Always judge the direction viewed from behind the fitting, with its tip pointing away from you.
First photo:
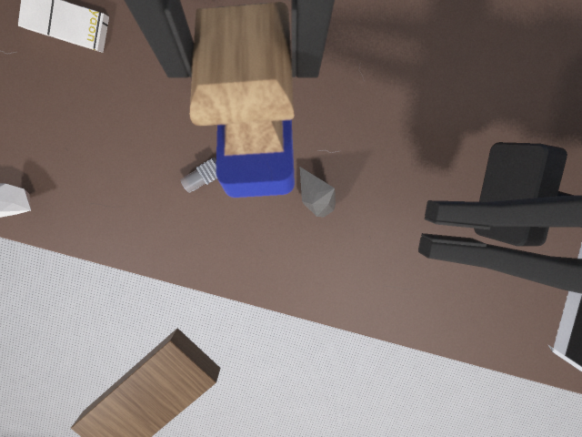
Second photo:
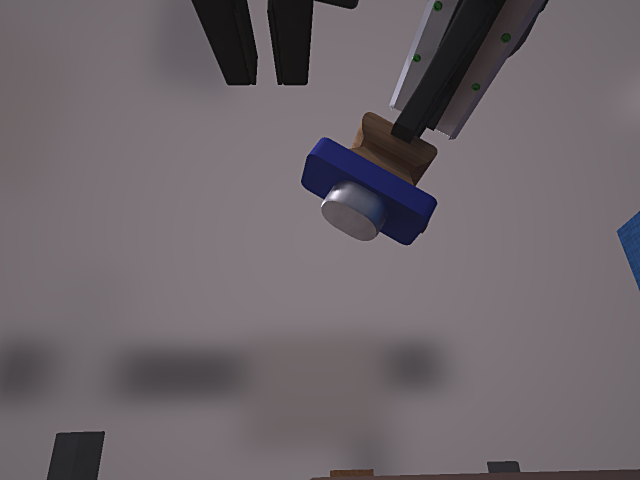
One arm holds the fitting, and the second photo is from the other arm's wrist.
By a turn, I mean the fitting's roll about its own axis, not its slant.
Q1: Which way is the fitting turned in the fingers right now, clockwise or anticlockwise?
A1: anticlockwise
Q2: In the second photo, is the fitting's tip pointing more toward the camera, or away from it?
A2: toward
